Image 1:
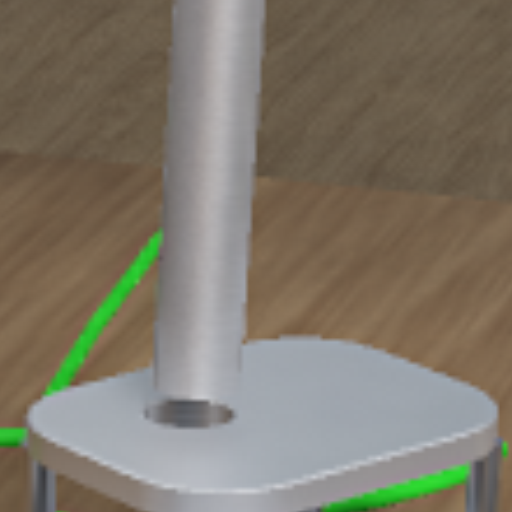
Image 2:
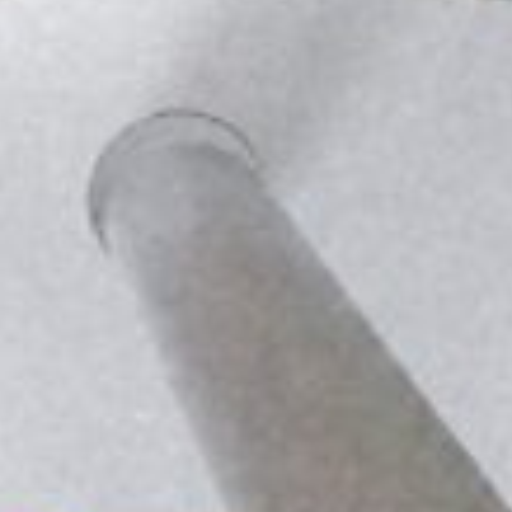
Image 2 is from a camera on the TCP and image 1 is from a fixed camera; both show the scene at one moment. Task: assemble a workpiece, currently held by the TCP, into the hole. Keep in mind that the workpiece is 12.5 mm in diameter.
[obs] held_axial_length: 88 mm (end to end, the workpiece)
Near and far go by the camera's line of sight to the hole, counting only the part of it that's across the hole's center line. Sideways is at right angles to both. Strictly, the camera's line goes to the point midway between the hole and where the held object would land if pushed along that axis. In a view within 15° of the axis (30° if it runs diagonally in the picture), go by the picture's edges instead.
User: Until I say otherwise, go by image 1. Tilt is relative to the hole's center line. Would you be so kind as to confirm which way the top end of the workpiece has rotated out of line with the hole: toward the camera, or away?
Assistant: Away
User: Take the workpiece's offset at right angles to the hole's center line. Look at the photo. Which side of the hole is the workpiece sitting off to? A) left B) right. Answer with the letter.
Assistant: B
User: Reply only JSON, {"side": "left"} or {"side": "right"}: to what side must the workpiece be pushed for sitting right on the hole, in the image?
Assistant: {"side": "left"}
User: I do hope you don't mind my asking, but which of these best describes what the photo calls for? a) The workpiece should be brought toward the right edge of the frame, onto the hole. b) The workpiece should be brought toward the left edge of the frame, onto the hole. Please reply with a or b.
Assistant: b
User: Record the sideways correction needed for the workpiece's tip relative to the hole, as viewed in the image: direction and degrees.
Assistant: Right, 2°
